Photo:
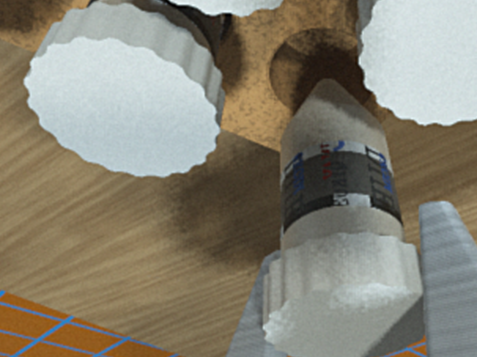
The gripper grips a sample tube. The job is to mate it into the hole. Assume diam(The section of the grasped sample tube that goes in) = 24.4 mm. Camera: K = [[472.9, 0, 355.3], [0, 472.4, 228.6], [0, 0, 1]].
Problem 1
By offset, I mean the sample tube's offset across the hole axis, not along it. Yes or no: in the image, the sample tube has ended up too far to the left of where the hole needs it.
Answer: No
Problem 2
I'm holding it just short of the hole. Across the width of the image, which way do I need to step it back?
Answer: To the left.
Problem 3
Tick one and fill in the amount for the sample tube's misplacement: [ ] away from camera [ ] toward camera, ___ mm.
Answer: Away from camera, 1.6 mm
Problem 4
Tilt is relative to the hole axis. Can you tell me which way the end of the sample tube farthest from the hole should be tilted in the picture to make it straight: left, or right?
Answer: Left
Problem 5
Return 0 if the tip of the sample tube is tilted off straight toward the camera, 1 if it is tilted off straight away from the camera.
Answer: 1
